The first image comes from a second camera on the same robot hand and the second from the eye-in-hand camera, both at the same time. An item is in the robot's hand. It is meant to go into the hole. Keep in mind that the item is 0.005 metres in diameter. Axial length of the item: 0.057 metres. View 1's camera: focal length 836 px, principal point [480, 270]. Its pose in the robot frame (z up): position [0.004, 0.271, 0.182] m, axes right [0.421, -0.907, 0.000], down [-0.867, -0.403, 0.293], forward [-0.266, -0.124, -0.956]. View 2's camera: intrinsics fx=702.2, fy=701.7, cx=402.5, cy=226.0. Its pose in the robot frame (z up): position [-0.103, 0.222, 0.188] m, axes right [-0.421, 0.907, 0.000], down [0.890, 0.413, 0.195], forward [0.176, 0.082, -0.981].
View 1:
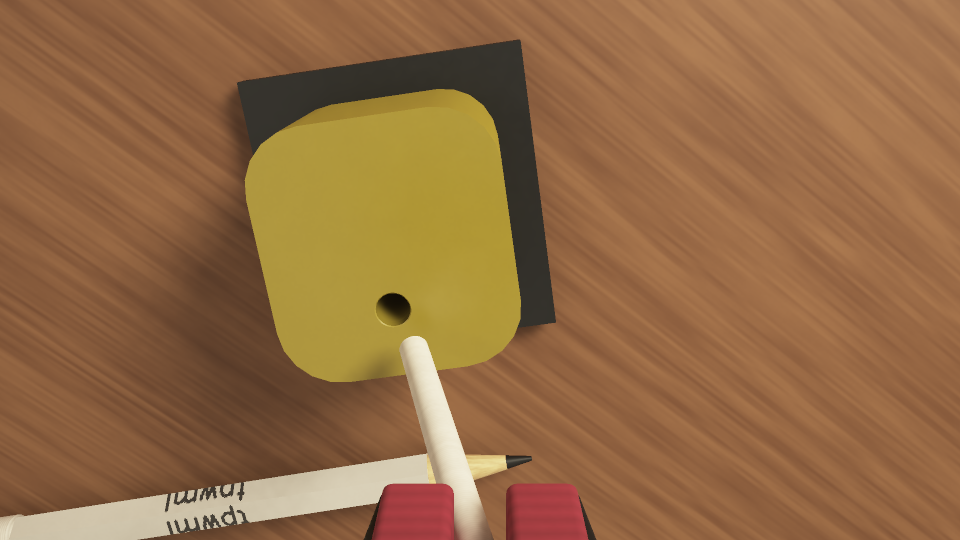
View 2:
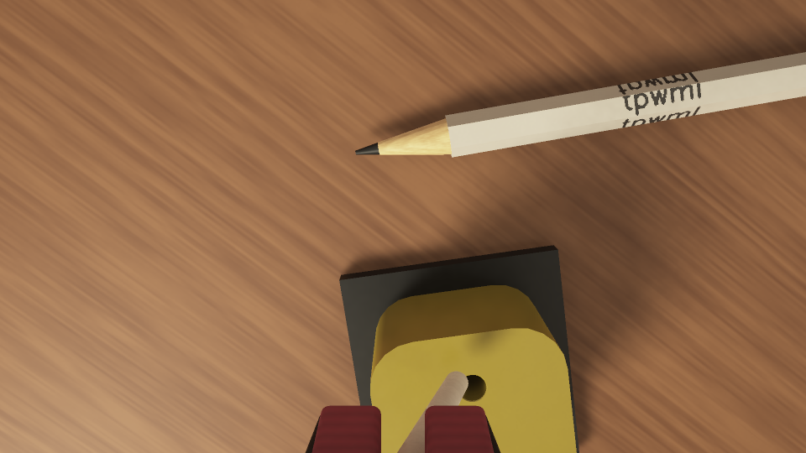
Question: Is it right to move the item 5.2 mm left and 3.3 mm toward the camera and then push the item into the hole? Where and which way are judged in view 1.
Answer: Not yet. Tilt the item's back end 15° left and 5° toward the camera, pivoting on its tip. Then make that move, and slide it straight in.
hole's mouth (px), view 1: [393, 310]
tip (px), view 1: [413, 348]
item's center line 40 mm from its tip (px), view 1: [460, 501]
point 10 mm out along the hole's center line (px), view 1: [387, 330]
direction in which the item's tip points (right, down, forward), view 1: [-0.22, -0.42, 0.88]
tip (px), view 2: [456, 382]
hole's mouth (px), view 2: [472, 388]
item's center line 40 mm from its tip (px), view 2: [418, 448]
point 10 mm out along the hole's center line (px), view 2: [477, 408]
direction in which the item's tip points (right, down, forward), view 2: [0.22, -0.04, 0.97]
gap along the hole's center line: 7.2 mm
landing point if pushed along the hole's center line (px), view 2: [454, 369]
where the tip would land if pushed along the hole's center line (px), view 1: [416, 333]

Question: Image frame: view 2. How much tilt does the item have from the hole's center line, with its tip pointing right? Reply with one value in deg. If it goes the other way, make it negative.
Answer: 11

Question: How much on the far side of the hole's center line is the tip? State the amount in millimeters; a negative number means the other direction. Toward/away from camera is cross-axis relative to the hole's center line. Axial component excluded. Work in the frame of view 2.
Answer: -5.3

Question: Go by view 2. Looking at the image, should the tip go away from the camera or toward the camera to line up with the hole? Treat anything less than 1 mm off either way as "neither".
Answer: away
